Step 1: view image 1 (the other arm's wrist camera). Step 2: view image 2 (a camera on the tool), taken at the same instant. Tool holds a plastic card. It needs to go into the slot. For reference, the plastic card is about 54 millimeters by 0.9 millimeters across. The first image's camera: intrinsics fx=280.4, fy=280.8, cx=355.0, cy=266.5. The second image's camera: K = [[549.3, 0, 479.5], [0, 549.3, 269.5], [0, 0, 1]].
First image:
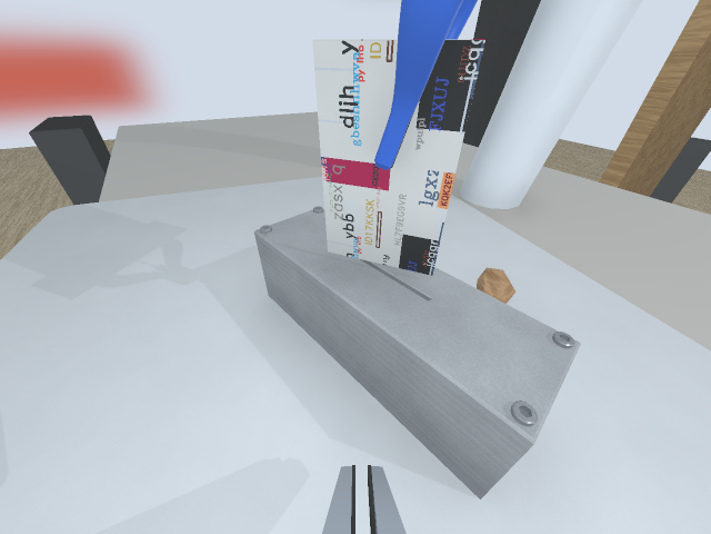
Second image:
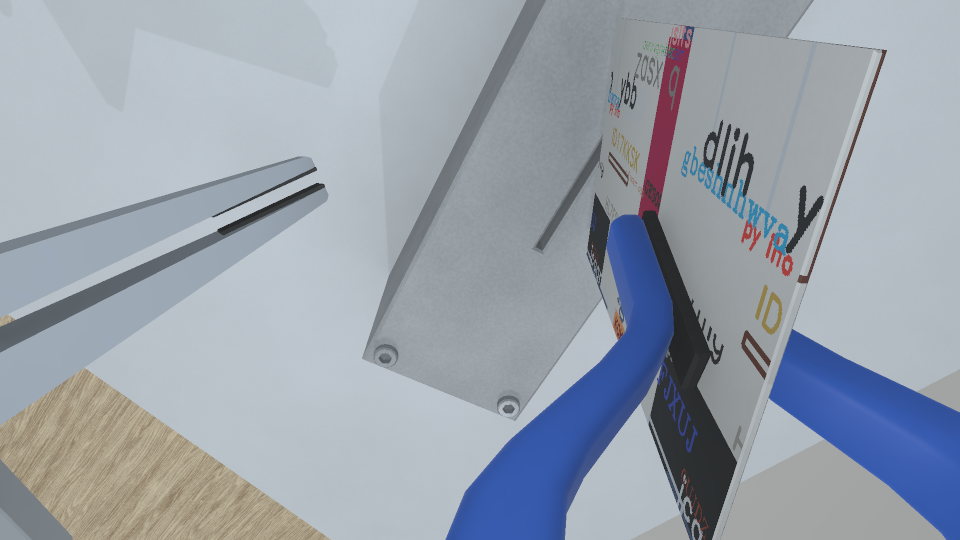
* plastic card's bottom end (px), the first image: x=377, y=262
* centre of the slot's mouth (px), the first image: x=382, y=270
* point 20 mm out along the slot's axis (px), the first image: x=386, y=236
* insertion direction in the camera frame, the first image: [-0.02, 0.80, 0.60]
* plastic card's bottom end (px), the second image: x=603, y=147
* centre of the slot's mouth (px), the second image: x=597, y=156
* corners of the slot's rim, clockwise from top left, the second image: x=661, y=43, x=670, y=48, x=543, y=251, x=535, y=247
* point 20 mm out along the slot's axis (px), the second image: x=616, y=181
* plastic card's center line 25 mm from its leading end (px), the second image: x=626, y=178
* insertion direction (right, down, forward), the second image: [0.00, -0.45, 0.89]
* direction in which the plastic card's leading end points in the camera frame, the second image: [0.03, -0.44, 0.90]
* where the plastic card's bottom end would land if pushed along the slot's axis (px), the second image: x=599, y=143
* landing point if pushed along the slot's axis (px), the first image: x=377, y=269
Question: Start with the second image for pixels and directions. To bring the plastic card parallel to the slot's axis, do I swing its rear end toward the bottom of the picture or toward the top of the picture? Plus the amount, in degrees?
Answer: 1° down
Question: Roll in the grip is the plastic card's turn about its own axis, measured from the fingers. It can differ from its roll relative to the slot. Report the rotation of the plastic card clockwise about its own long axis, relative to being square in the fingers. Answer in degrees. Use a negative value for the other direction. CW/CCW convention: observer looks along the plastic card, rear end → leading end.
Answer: 2
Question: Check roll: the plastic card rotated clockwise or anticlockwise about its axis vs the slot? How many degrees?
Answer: 25° anticlockwise
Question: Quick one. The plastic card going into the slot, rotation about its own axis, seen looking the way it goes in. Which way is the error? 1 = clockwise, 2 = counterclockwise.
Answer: 2
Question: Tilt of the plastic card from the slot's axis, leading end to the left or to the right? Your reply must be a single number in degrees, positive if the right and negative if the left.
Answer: 1
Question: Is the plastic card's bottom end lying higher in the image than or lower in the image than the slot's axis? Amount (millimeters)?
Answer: 3.1 mm higher
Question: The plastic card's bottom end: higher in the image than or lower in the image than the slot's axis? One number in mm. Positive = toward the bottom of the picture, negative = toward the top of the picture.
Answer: -3.1
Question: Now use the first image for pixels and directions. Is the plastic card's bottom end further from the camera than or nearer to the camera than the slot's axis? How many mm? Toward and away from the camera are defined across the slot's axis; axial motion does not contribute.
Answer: 0.9 mm further
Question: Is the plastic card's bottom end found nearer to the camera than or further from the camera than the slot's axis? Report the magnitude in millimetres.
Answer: 0.9 mm further
